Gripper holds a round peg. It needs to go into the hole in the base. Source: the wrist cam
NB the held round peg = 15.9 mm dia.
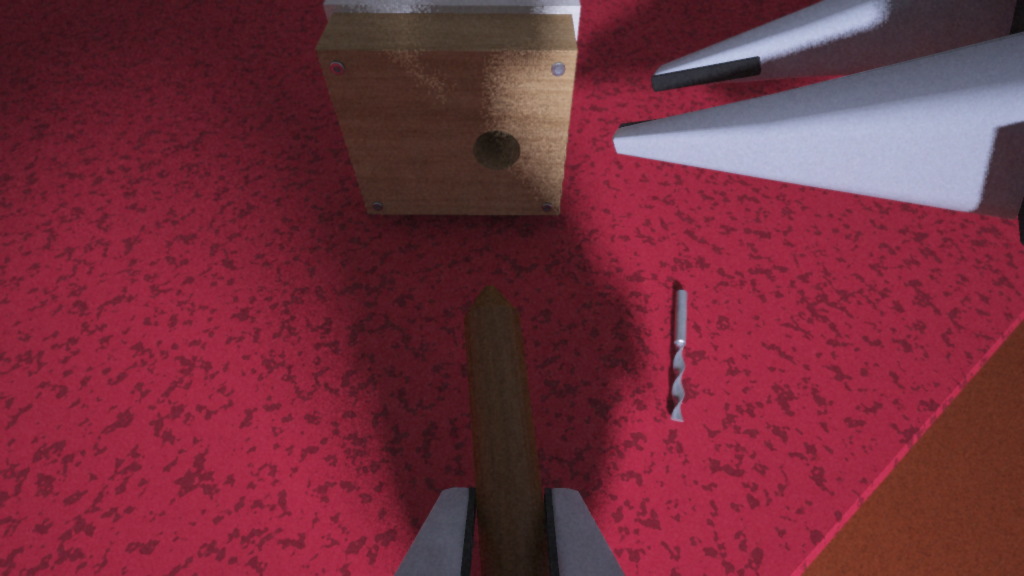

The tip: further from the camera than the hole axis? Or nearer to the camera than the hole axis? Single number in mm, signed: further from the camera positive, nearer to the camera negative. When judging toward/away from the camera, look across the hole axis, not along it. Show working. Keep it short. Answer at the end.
Tip at [489, 288], hole at [496, 150]
Gap along the axis ≈ 61.3 mm
Pushed straight in, it lands at [494, 155]
Its miss has a component of 4.2 px further from the camera
Scale that way ≈ 2.24 px/mm
Offset = 4.2 / 2.24 = 1.9 mm
Answer: 1.9

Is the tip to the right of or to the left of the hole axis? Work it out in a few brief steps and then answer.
Tip at [489, 288], hole at [496, 150]
Gap along the axis ≈ 61.3 mm
Pushed straight in, it lands at [494, 155]
Its miss has a component of 2.1 px to the left
Scale that way ≈ 2.74 px/mm
Offset = 2.1 / 2.74 = 0.8 mm
Answer: Left

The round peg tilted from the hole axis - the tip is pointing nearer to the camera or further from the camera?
Nearer

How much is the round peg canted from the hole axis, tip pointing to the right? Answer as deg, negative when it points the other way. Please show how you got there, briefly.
Tip at [489, 288]
50 mm back along its center line: [506, 467]
If it were straight, that would be at [482, 461]
The difference has a component of 25.2 px to the right
At about 4.21 px/mm, that's 25.2 / 4.21 = 6.0 mm
Its back end leans asin(6.0 / 50) = 7° that way, so its tip points to the left
Answer: -7
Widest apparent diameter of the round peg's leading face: 13 px
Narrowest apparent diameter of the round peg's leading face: 6 px
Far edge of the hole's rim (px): [495, 169]
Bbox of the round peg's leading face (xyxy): [482, 285, 495, 291]
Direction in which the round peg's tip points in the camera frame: [-0.11, -0.87, 0.47]
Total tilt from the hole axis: 11°
